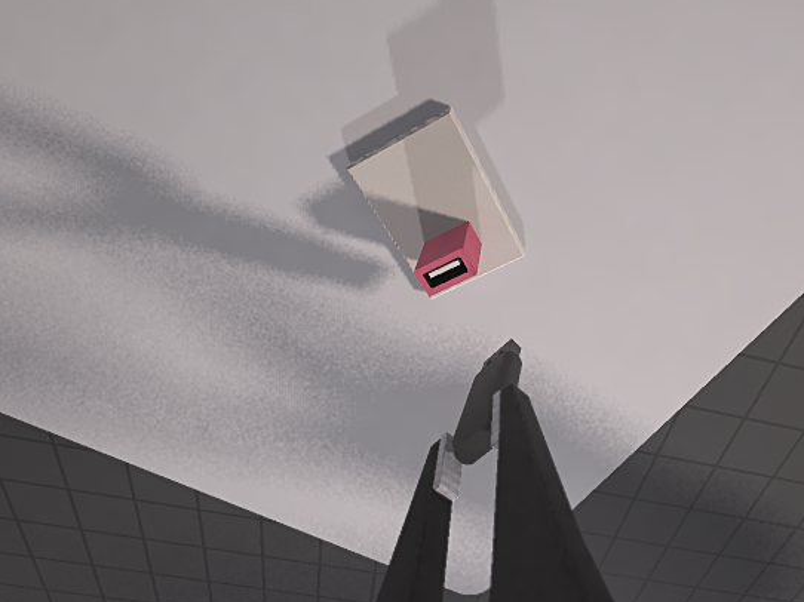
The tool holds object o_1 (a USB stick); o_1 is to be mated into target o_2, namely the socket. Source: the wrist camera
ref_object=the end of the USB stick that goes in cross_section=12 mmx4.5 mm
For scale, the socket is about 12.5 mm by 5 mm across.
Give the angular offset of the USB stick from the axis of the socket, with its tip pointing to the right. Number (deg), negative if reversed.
6
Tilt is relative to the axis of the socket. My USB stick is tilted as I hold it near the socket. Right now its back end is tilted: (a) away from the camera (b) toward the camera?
b
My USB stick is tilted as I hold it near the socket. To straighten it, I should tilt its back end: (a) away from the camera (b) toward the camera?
a
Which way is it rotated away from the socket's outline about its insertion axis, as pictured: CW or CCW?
CCW
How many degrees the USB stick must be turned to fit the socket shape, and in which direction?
18° clockwise
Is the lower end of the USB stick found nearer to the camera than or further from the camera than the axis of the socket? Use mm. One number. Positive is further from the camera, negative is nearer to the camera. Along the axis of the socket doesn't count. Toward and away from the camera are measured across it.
21.6
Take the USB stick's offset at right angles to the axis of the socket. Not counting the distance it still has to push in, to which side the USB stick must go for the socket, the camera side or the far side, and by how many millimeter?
To the camera side, 21.6 mm.
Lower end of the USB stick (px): (502, 355)
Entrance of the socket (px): (445, 272)
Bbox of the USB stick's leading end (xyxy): [483, 337, 521, 372]
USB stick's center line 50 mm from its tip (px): (478, 441)
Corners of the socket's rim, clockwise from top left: (421, 274), (460, 256), (468, 271), (431, 289)
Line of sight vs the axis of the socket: 25°
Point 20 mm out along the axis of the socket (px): (436, 305)
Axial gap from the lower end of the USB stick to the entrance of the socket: 4.1 mm
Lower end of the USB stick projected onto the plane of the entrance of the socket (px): (503, 348)
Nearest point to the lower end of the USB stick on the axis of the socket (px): (443, 279)
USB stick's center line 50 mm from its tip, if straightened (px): (495, 467)
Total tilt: 10°
